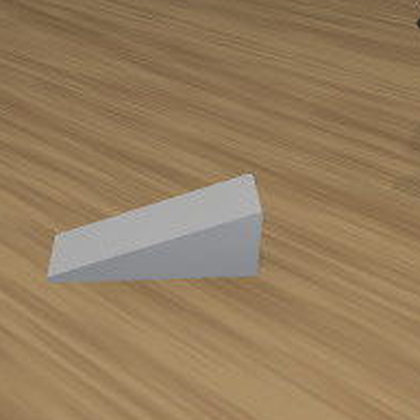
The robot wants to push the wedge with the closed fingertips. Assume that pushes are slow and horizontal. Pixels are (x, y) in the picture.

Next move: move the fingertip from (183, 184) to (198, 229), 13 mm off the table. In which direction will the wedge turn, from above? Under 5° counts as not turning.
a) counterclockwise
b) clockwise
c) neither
b
